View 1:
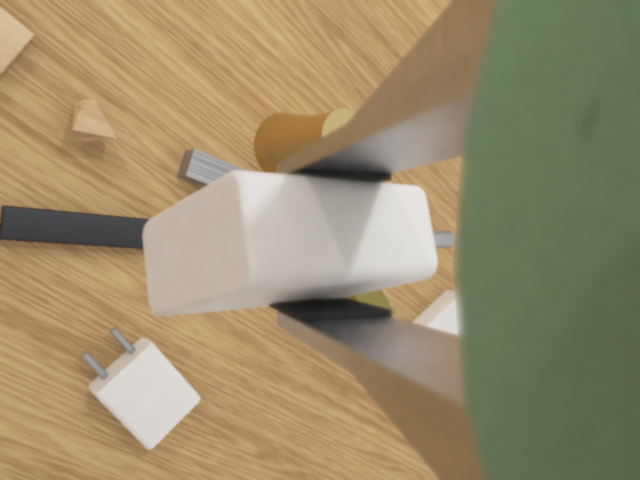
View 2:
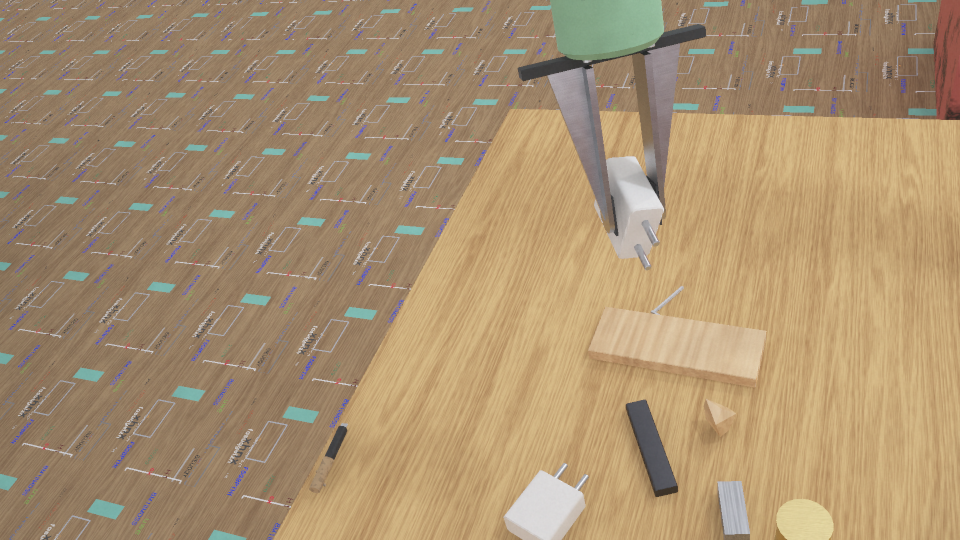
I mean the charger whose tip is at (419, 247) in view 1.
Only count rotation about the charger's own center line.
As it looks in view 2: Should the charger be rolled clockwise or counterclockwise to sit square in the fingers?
counterclockwise
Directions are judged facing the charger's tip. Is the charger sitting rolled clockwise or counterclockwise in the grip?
clockwise
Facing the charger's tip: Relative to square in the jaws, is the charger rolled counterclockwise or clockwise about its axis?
clockwise
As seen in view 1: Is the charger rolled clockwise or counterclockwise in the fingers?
counterclockwise
